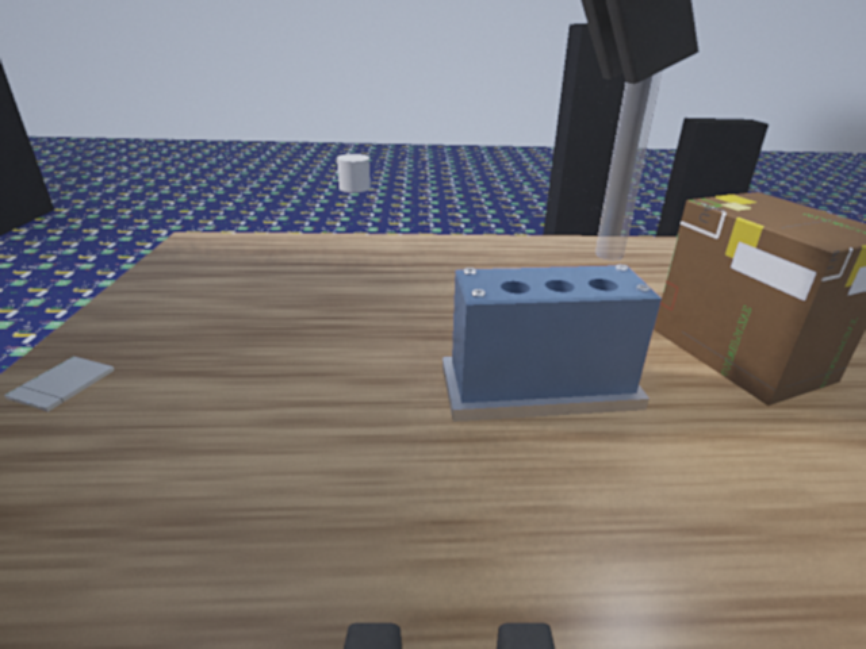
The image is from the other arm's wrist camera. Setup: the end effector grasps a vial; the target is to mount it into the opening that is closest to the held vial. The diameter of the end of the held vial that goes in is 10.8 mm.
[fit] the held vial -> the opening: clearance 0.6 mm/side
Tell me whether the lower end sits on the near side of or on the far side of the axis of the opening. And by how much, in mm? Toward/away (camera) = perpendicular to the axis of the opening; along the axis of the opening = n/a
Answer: 0.0 mm
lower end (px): (609, 255)
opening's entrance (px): (603, 284)
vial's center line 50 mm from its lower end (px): (635, 121)
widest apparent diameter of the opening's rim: 31 px
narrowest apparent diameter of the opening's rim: 12 px
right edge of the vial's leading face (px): (621, 257)
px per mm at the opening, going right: 2.6
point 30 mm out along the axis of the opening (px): (617, 212)
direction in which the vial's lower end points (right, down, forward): [-0.03, 0.87, 0.49]
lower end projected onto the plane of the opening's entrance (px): (603, 284)
